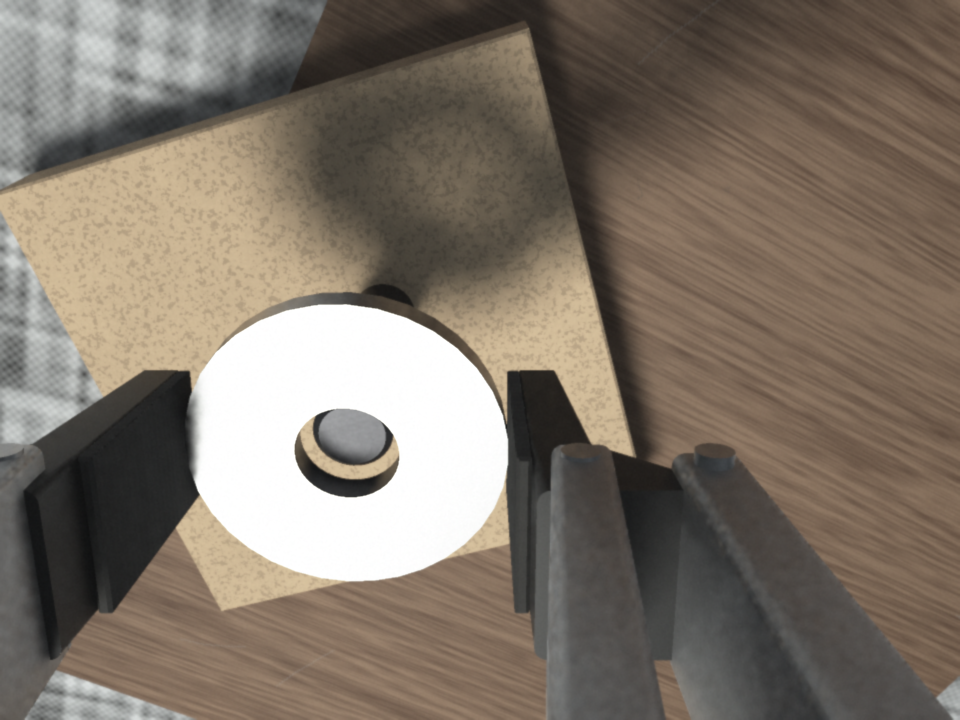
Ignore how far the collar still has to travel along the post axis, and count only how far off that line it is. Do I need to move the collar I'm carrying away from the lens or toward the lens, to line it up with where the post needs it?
I need to move it away from the lens.

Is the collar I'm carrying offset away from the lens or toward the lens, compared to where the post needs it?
It's offset toward the lens.

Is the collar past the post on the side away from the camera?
No
